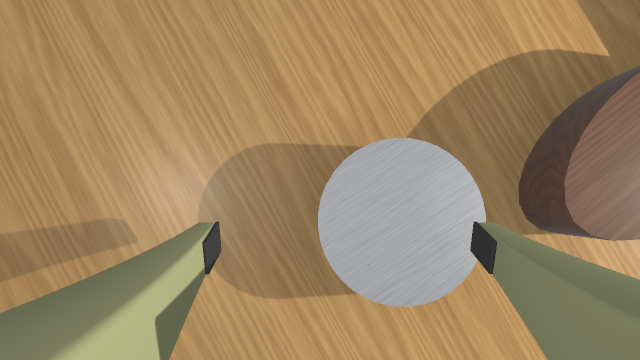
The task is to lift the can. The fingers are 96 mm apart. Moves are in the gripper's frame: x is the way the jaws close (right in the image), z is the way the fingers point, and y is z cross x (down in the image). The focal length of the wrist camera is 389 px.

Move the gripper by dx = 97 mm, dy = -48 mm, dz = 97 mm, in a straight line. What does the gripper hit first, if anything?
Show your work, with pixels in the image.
Path of the gripper's tip: (346, 236) to (502, 90)
Height above the table: 82 mm to 8 mm
After 84 mm, a finger hits the oval wooden block at (572, 152).
Answer: The oval wooden block

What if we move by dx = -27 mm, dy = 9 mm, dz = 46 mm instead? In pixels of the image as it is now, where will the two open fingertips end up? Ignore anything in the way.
(190, 213) and (381, 213)
